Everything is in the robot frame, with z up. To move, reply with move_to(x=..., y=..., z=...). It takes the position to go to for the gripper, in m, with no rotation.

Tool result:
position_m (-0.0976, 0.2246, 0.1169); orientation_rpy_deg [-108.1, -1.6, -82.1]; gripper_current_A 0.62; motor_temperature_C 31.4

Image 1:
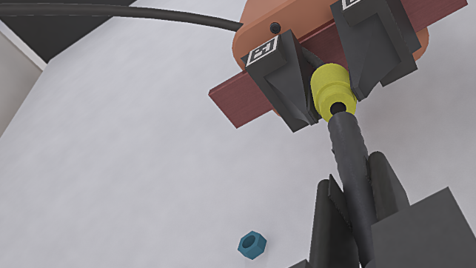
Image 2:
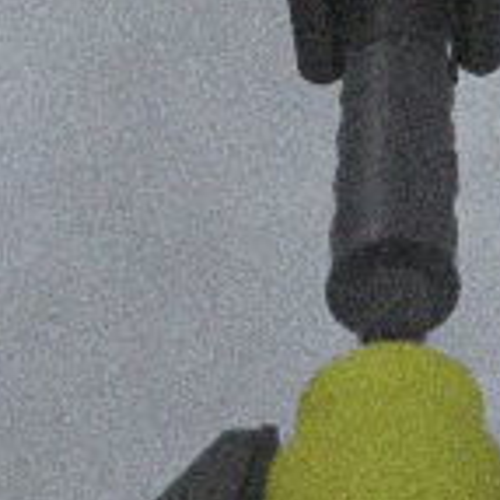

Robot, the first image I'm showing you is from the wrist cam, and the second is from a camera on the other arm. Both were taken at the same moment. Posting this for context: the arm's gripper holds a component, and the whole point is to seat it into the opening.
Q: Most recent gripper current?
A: 0.62 A
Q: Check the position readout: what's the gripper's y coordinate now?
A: 0.2246 m
